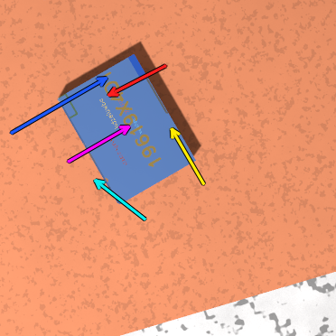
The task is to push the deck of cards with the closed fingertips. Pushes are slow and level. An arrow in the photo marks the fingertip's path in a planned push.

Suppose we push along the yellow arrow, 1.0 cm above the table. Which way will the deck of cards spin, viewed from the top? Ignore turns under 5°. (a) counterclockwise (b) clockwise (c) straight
a
